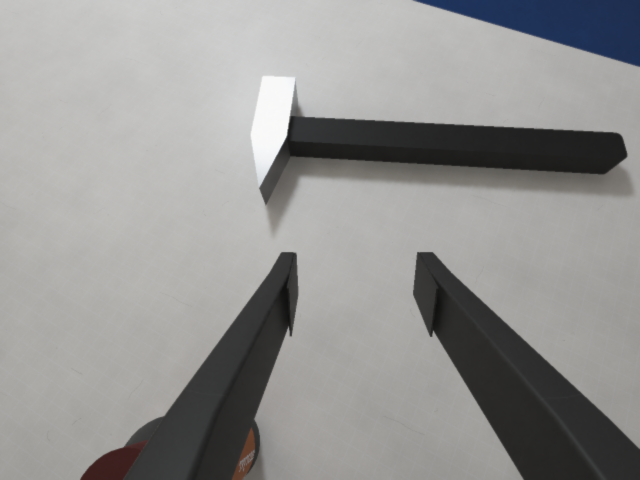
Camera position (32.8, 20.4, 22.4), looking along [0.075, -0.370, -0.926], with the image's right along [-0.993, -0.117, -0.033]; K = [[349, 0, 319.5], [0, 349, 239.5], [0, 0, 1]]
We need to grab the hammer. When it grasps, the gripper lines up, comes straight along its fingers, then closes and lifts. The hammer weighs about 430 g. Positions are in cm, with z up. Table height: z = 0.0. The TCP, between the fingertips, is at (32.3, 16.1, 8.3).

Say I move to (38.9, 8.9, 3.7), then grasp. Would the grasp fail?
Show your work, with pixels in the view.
Open fingertips: (216, 174) and (293, 173)
Their height above the table: 3.7 cm
Way in: clear.
Between the pads: nothing. They close 0.8 cm short of it.
Answer: Yes.

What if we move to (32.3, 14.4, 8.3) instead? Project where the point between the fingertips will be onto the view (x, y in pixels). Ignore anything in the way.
(359, 236)

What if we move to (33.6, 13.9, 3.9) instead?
(330, 256)
